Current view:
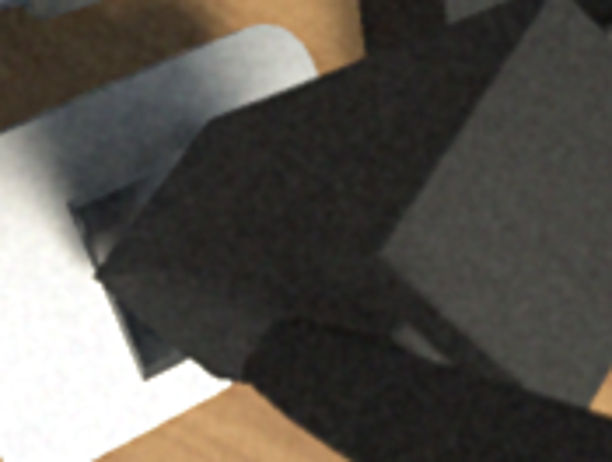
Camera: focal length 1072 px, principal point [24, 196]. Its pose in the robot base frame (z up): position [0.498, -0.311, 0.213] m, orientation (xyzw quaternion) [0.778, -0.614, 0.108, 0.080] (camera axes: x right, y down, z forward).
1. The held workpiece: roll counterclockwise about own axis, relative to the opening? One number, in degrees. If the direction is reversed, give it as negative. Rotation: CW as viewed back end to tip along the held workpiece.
26
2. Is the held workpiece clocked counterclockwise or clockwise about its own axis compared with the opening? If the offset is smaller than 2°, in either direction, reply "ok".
counterclockwise
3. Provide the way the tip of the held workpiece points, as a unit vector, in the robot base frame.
[-0.09, -0.02, -1.00]
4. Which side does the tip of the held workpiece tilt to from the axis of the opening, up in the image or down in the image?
down
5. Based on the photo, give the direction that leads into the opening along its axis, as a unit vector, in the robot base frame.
[0.00, 0.00, -1.00]
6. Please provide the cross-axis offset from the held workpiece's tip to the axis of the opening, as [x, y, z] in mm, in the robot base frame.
[0.8, -1.0, 0.0]
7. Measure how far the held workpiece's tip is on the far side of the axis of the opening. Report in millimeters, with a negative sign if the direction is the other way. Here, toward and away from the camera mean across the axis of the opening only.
-1.1
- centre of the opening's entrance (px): [207, 244]
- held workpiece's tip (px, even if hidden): [209, 248]
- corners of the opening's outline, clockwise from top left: [79, 208], [265, 122], [327, 278], [147, 370]
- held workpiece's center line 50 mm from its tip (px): [370, 227]
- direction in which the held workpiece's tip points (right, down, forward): [-0.26, 0.10, 0.96]
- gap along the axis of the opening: 3.3 mm
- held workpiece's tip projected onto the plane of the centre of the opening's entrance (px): [201, 247]
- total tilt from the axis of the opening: 5°
